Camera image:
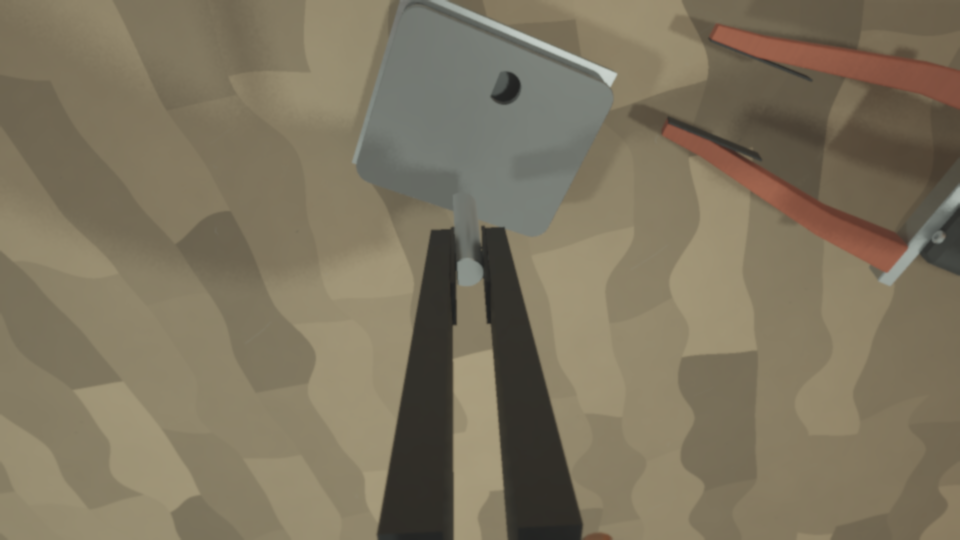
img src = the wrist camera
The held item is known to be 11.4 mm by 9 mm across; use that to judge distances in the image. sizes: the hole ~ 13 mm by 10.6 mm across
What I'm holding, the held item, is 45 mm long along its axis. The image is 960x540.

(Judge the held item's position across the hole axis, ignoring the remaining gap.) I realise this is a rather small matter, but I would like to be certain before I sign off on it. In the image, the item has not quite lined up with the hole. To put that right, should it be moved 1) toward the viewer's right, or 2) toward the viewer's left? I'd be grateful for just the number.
1
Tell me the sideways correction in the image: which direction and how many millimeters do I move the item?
Right, 22 mm
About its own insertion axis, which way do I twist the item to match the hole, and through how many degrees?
Clockwise, through 23 degrees.
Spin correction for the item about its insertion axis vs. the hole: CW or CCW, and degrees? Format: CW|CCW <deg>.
CW 23
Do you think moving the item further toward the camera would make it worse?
No
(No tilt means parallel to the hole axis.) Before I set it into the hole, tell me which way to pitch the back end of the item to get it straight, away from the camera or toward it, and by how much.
Toward the camera by 3°
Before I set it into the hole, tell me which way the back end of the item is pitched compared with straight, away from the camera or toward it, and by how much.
Away from the camera by 3°
